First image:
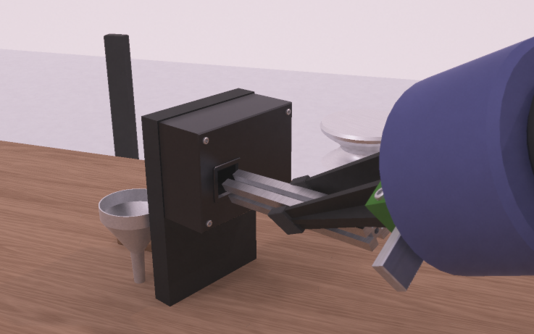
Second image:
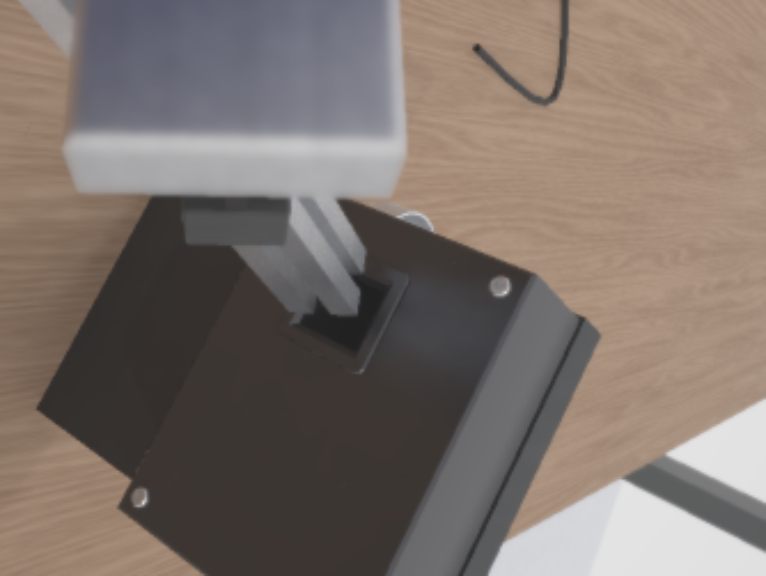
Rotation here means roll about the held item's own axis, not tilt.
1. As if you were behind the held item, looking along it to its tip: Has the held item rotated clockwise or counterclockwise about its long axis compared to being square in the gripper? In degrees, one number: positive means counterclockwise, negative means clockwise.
-8
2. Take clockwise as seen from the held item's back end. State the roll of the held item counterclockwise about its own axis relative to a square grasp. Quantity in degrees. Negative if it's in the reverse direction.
-8
